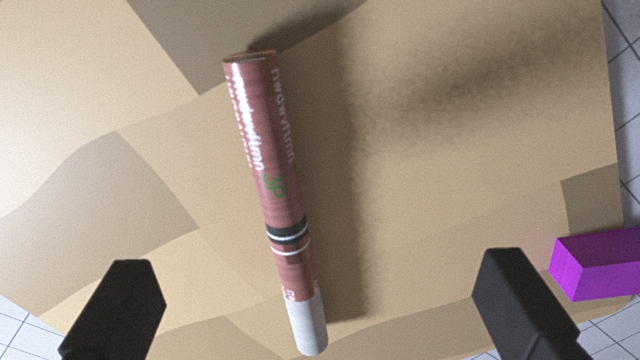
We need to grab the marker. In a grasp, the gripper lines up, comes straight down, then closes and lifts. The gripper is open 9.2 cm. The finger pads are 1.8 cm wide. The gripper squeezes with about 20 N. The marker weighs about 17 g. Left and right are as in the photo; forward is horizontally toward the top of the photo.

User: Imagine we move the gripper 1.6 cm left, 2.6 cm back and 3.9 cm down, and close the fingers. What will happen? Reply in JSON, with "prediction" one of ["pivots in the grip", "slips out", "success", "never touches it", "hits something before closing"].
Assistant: {"prediction": "success"}
